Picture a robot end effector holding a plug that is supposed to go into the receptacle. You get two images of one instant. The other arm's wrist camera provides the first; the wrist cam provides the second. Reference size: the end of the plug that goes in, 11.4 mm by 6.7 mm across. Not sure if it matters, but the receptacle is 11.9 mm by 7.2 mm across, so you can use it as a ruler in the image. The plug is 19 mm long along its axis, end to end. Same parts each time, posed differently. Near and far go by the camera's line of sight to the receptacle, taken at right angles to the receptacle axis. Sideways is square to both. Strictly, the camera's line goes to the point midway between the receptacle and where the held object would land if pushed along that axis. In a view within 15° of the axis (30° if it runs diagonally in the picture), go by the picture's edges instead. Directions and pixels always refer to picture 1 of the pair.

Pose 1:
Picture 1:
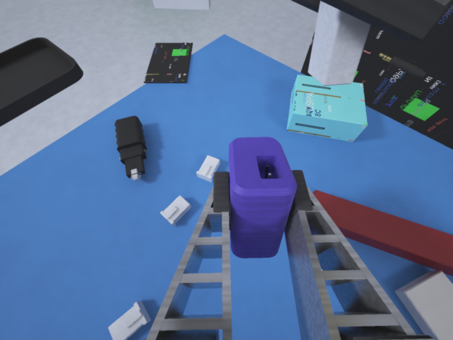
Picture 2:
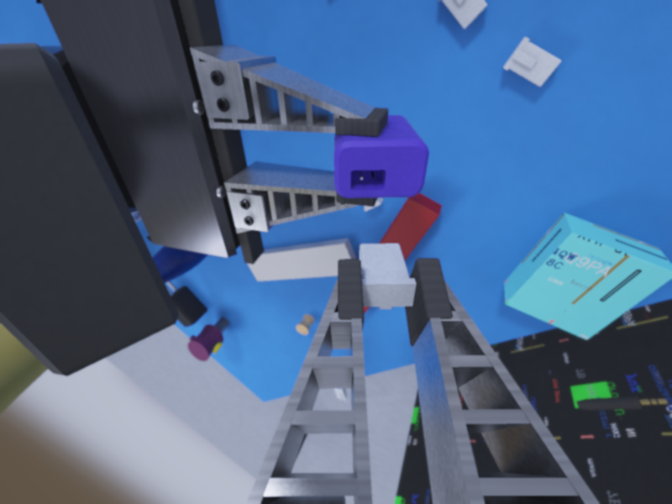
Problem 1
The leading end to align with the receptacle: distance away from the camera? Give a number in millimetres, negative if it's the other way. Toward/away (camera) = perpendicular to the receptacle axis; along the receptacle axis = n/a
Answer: -5.6
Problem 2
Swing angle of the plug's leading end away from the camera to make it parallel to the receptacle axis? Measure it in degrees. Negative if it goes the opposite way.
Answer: -1
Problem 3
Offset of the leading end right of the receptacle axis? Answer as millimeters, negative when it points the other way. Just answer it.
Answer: +10.3
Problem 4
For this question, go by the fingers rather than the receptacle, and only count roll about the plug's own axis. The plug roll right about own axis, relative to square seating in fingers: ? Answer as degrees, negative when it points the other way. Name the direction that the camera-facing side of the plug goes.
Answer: 0
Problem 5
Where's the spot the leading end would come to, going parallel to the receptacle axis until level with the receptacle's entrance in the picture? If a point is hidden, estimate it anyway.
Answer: [303, 162]
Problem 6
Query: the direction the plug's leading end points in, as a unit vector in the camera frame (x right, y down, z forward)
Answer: [0.07, 0.76, 0.64]

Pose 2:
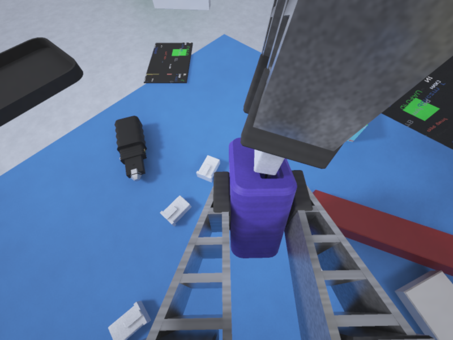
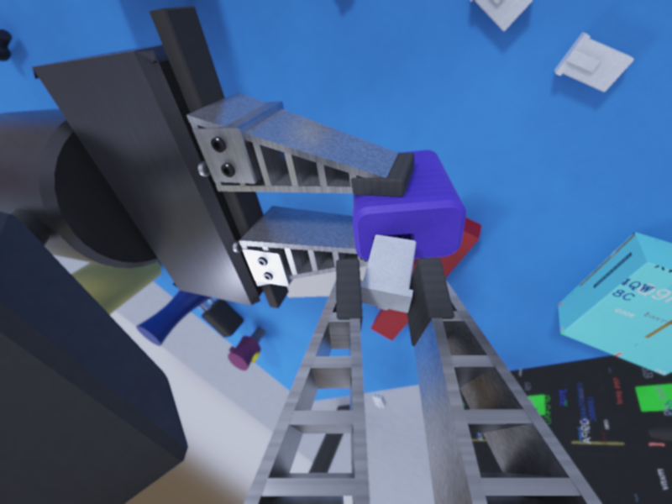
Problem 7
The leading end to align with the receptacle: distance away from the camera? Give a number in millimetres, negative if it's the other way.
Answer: +0.4
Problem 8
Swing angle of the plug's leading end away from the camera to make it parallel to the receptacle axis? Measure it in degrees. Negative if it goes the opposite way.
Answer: -11
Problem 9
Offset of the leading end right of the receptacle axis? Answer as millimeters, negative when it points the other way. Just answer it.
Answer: -1.7
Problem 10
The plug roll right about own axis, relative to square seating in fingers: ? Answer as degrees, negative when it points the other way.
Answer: +2
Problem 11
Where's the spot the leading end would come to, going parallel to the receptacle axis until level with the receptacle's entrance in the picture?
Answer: [263, 166]
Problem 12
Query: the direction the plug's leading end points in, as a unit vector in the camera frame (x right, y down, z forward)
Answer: [-0.12, 0.59, 0.79]
